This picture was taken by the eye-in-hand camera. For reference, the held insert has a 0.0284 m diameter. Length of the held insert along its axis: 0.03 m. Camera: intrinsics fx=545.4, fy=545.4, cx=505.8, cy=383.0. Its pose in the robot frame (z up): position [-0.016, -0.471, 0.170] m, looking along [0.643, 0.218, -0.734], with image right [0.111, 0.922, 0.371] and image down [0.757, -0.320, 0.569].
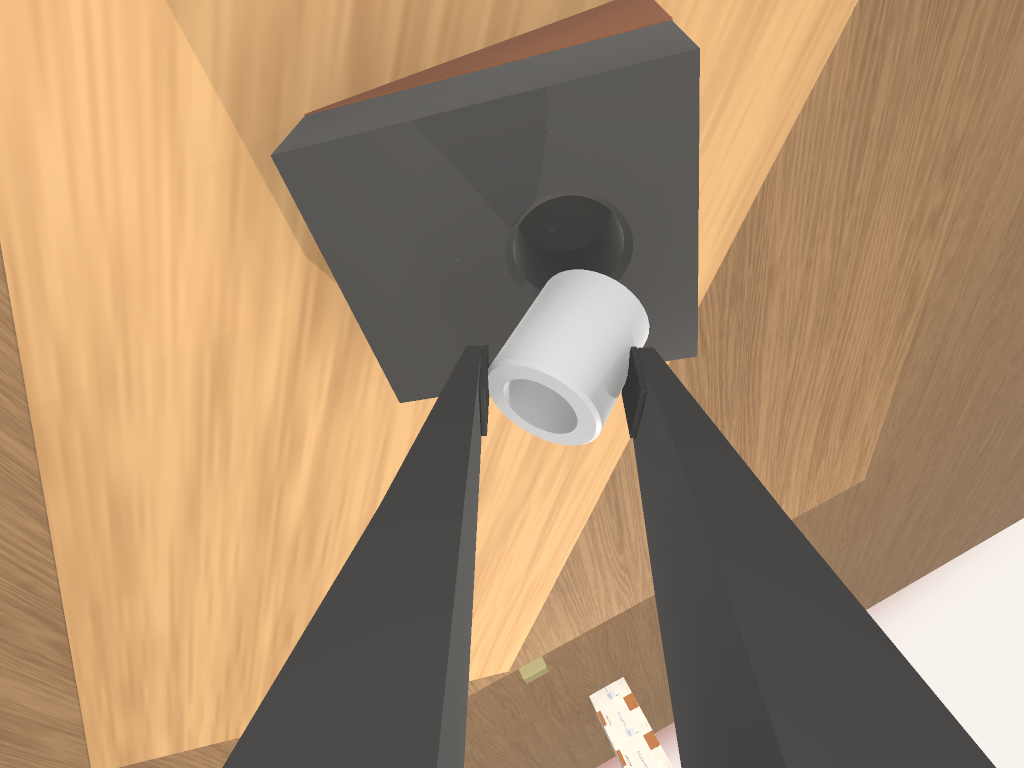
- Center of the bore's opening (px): (568, 252)
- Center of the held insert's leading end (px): (593, 315)
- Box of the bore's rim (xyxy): [513, 199, 625, 298]
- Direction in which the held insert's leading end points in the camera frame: [0.47, -0.73, 0.50]
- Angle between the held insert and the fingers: 29 degrees
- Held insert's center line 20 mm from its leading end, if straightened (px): (602, 369)
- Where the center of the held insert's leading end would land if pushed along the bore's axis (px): (587, 277)
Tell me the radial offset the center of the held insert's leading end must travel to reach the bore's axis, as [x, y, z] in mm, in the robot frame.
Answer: [-8.1, -4.6, -1.5]
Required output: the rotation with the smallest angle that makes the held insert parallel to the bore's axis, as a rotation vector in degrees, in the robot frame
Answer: [-28, -8, -2]
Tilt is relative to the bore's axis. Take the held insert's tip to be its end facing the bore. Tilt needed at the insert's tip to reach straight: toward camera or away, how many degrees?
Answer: Away, 5°
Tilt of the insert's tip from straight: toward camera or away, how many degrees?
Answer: Toward, 5°
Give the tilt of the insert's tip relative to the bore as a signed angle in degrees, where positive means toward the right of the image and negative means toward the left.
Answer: +29°
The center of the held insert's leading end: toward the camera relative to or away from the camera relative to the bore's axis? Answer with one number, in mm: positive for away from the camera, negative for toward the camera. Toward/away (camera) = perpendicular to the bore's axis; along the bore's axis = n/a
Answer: 8.6
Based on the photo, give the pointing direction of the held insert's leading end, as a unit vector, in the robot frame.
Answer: [-0.18, 0.78, -0.60]
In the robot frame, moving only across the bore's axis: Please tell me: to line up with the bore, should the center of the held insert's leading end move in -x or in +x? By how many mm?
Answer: -x, 8.1 mm
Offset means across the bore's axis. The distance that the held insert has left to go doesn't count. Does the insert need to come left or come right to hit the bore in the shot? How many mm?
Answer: Left, 3.9 mm
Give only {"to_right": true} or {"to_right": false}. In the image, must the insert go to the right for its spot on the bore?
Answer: {"to_right": false}
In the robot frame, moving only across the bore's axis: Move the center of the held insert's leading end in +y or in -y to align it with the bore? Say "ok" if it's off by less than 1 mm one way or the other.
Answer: -y
